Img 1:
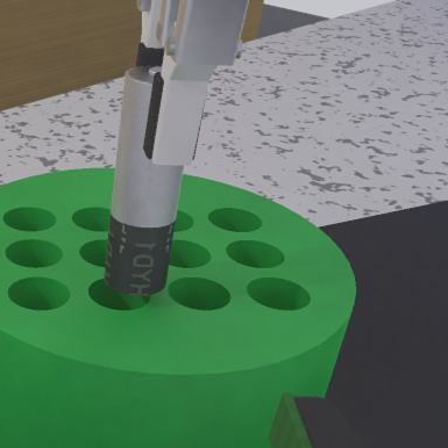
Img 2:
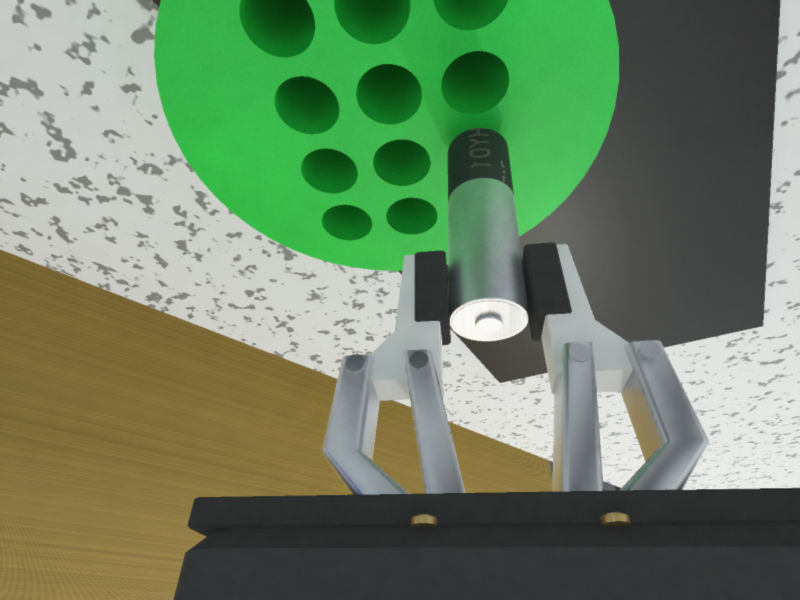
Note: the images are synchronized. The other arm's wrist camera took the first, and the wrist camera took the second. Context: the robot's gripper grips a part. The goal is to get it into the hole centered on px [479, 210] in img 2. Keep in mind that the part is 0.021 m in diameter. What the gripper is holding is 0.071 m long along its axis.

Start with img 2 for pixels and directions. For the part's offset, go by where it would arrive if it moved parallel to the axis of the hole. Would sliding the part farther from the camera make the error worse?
No
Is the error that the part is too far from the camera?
No
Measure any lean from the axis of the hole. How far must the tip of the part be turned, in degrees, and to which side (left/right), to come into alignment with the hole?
1.9 degrees, left
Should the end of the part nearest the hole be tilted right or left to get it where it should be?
left
